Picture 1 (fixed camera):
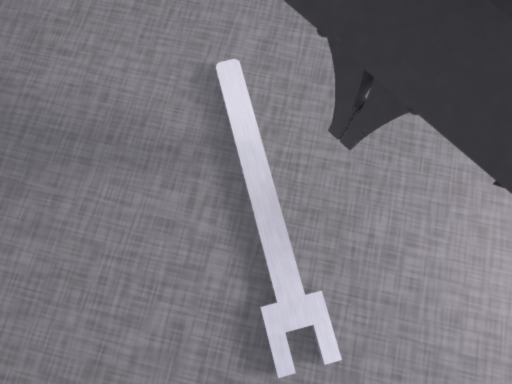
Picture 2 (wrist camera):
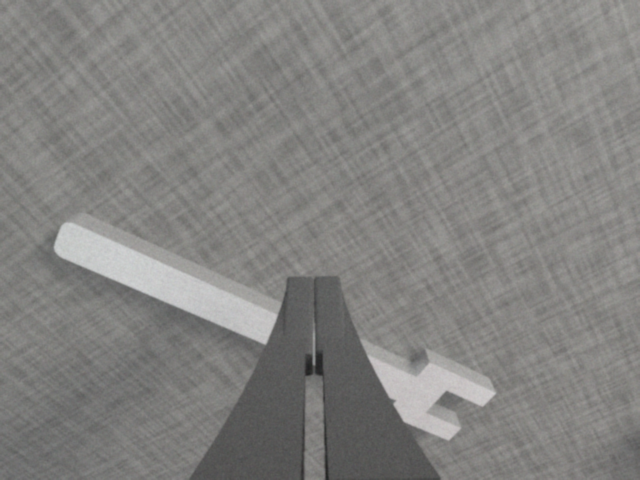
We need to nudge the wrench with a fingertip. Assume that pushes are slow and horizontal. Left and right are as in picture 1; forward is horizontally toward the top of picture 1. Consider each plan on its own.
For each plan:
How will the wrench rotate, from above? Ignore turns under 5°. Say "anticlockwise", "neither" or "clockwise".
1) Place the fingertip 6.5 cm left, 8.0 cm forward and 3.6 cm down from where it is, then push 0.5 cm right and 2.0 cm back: neither
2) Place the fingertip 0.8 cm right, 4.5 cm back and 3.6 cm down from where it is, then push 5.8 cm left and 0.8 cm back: clockwise
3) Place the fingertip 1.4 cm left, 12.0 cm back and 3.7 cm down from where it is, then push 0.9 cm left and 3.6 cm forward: neither
